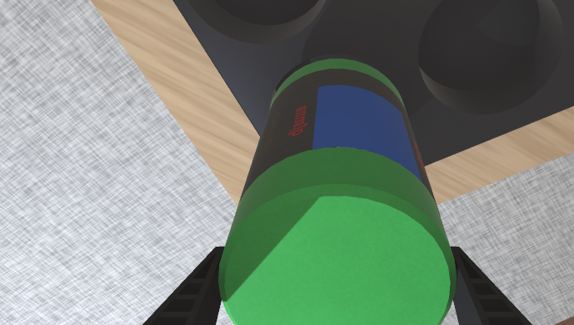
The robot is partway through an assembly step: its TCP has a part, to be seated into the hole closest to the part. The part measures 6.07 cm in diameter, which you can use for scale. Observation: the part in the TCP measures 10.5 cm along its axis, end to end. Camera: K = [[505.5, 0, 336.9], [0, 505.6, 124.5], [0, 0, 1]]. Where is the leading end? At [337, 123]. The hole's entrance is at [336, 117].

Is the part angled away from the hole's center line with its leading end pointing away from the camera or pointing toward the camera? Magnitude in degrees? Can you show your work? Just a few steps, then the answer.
Leading end at [337, 123]
50 mm back along its center line: [337, 181]
If it were straight, that would be at [337, 187]
The difference has a component of 6.4 px toward the camera
At about 2.37 px/mm, that's 6.4 / 2.37 = 2.7 mm
Its back end leans asin(2.7 / 50) = 3° that way, so its leading end points away from the camera
Answer: away, 3°
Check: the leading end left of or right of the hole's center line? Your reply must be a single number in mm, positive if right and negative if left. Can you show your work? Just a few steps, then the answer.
Leading end at [337, 123], hole at [336, 117]
Gap along the axis ≈ 19.1 mm
Pushed straight in, it lands at [337, 105]
Its miss has a component of 1.0 px right
Scale that way ≈ 2.09 px/mm
Offset = 1.0 / 2.09 = 0.5 mm
Answer: +0.5
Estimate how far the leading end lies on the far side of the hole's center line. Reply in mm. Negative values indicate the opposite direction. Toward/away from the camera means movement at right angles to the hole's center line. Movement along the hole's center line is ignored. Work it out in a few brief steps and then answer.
Leading end at [337, 123], hole at [336, 117]
Gap along the axis ≈ 19.1 mm
Pushed straight in, it lands at [337, 105]
Its miss has a component of 12.6 px toward the camera
Scale that way ≈ 1.89 px/mm
Offset = 12.6 / 1.89 = 6.7 mm
Answer: -6.7
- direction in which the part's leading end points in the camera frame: [0.00, -0.41, 0.91]
